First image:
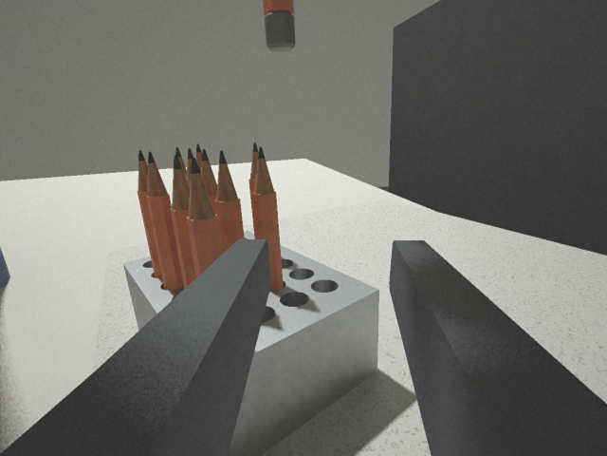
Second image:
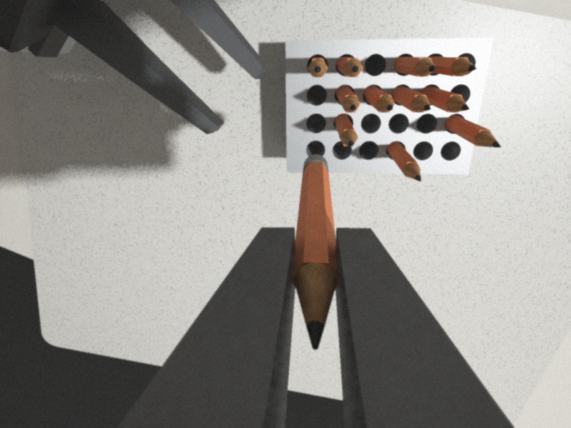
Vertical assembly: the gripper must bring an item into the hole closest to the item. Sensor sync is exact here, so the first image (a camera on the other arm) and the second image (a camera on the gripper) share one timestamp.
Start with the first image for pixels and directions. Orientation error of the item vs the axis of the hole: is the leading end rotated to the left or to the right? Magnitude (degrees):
0°

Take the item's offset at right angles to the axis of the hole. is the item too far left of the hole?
no

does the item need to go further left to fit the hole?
yes

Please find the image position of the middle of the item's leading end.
(281,49)

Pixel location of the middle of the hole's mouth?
(294,299)

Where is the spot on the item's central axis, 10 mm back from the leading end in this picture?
(278,13)

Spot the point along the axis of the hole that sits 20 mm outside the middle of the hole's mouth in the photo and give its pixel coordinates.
(291,252)

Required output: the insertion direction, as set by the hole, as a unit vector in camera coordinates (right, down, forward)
[0.05, 0.95, 0.31]

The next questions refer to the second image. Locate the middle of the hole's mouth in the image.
(316,123)

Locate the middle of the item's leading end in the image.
(315,165)

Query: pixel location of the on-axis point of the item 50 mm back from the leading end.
(315,218)

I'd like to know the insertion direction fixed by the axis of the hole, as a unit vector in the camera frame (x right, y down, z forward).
[0.07, -0.39, 0.92]

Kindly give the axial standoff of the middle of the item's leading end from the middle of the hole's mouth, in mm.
88.6 mm

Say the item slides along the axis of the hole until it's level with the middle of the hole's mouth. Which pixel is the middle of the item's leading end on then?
(315,125)

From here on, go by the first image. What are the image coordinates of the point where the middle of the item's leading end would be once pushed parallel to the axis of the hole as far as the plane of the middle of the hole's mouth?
(296,298)
